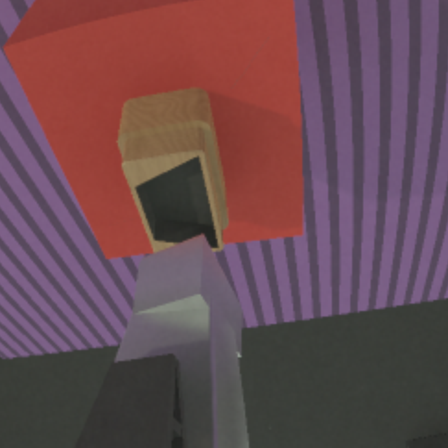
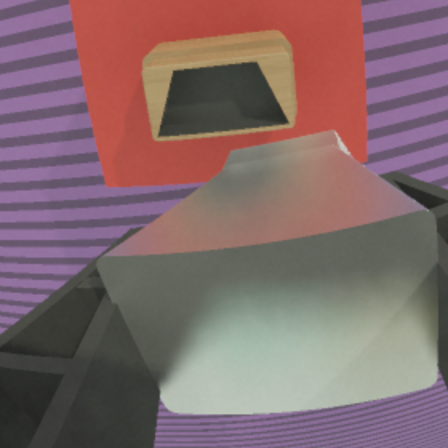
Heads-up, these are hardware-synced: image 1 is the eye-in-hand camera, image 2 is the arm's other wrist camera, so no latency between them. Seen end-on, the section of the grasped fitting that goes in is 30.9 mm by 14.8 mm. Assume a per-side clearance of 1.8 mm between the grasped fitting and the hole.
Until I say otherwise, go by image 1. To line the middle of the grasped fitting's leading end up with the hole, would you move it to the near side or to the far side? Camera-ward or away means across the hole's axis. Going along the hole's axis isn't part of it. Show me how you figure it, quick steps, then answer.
Image 1: leading end at (191, 276), hole at (177, 210)
Image 2: leading end at (290, 174), hole at (218, 99)
Let g be the gap along the axis, d the offset away from image 1's camera, and s the offset to the right in image 1
s ≈ 3.3 mm
In image 1 it looks 13.5 mm out along the axis: 0.71 g + 0.71 d - 0.01 s = 13.5
In image 2 it looks 15.1 mm across the axis (right is positive): -1.0 d + 0.05 s = 15.1
Solving: g = 34.0 mm, d = -14.9 mm
=> Far side
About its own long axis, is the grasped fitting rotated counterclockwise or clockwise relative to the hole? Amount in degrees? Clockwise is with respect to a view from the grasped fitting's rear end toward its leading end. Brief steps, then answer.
Across its leading end, its midline runs from (159, 279) to (224, 273)
Matched to the hole, that would run from (158, 277) to (225, 276)
So it's rolled about 8° counterclockwise
=> Counterclockwise, 8°
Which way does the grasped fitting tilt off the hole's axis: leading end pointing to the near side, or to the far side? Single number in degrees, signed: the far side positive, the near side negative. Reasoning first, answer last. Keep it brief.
If it were straight, the grasped fitting would be seen about 53° from end-on
It's seen about 61° from end-on
Its rear end leans 61 - 53 = 8° to the far side, so its leading end points to the near side
=> -8
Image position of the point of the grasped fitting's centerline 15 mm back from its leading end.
(185, 345)
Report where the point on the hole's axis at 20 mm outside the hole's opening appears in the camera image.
(176, 268)
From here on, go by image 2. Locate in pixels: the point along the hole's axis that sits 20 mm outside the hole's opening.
(215, 127)
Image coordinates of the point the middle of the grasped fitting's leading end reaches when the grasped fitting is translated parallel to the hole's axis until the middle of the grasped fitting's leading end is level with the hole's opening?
(274, 114)
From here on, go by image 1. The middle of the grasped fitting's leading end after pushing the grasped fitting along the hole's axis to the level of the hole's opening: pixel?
(189, 169)
